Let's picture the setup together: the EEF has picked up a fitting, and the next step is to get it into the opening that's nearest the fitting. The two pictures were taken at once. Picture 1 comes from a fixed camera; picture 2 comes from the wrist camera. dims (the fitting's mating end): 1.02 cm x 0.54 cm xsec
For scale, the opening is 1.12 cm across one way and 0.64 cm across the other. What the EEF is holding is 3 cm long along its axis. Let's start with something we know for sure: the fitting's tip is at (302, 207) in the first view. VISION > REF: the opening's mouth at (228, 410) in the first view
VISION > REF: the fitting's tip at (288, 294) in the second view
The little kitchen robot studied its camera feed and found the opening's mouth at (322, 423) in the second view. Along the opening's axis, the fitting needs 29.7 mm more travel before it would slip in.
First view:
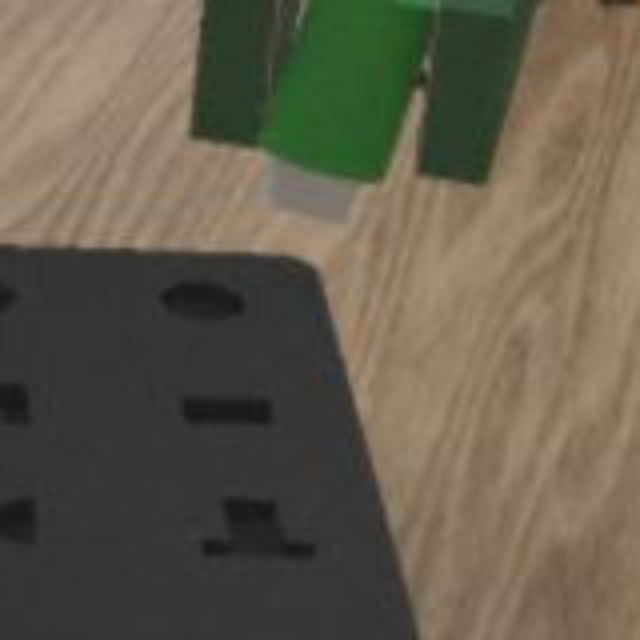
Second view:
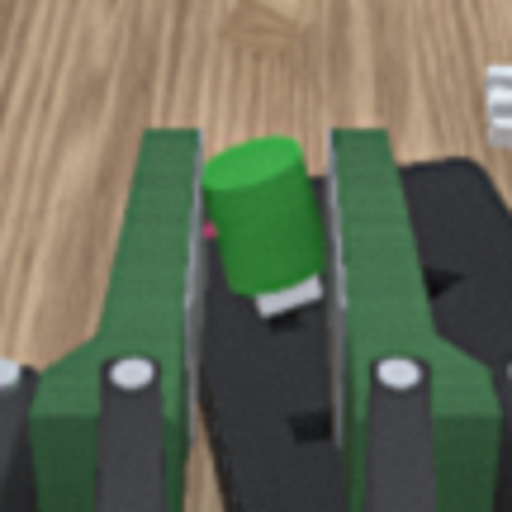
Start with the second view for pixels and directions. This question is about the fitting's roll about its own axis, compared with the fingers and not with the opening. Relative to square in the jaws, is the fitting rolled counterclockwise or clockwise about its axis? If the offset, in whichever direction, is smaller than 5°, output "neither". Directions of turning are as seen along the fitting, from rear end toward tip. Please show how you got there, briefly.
Across its tip, its midline runs from (259, 304) to (316, 284)
Square in the fingers, that would run from (258, 298) to (317, 290)
So it's rolled about 15° counterclockwise
=> Counterclockwise

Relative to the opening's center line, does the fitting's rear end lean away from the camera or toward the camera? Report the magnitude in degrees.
Toward, 7°

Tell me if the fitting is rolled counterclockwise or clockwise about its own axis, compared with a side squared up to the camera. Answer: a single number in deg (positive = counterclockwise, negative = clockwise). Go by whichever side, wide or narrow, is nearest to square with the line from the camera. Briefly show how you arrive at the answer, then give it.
Across its tip, its midline runs from (259, 304) to (316, 284)
Square to the camera, that would run from (259, 303) to (316, 286)
So it's rolled about 4° counterclockwise
=> 4
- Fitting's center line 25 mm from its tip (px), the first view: (368, 24)
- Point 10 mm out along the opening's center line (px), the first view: (235, 340)
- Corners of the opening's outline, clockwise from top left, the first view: (182, 397), (268, 399), (274, 423), (187, 421)
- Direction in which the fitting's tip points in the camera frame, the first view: [-0.33, 0.81, 0.48]
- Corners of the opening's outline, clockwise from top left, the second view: (286, 415), (348, 404), (358, 432), (296, 443)
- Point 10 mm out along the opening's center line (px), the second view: (325, 383)
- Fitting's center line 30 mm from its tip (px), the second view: (249, 162)
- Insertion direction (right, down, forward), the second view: [-0.02, 0.84, 0.54]
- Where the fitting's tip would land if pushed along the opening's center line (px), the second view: (282, 421)
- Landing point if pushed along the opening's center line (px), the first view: (281, 419)

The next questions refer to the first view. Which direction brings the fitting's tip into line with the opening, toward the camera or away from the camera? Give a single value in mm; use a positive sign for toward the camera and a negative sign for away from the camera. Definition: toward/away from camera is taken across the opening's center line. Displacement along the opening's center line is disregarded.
-0.9
